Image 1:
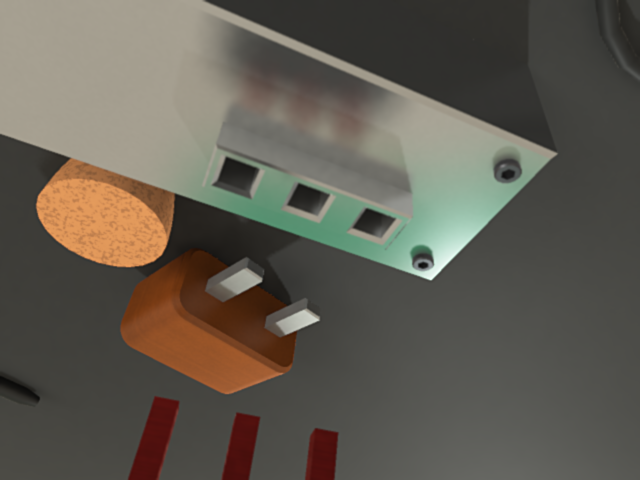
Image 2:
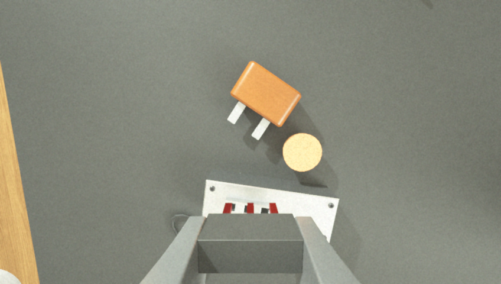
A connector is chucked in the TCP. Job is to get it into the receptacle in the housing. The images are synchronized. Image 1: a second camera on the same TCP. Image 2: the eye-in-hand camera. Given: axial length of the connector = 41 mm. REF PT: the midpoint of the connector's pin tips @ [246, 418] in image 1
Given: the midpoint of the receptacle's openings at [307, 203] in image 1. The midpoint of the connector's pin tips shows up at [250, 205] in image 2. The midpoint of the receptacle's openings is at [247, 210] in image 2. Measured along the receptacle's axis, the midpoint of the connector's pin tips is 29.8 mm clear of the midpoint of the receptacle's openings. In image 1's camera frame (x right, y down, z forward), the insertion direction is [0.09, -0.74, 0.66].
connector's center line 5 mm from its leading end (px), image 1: [240, 452]
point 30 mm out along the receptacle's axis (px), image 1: [283, 370]
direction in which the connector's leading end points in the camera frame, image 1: [0.10, -0.76, 0.65]
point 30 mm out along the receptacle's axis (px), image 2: [246, 235]
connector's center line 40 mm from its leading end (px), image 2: [250, 254]
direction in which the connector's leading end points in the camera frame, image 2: [0.00, -0.13, 0.99]
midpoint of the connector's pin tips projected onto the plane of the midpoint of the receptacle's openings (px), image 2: [250, 185]
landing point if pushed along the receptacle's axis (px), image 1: [275, 265]

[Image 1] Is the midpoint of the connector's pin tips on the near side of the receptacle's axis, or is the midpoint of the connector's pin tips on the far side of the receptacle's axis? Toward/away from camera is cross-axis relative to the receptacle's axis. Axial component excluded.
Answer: far side

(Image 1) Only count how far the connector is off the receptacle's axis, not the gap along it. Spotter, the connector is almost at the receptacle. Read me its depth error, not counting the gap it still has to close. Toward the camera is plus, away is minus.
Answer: -17.5 mm

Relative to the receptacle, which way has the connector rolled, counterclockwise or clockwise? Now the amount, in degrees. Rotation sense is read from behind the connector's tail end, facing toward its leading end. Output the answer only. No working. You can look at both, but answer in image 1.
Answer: counterclockwise, 8°

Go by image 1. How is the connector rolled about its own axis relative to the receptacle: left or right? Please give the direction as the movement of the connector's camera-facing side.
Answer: left

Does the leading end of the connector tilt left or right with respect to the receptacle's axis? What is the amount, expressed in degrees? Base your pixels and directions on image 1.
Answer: right, 1°

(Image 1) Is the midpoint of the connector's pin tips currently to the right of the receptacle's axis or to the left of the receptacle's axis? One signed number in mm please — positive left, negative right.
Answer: +3.8

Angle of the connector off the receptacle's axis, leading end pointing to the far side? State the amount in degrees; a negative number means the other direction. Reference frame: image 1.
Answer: -1
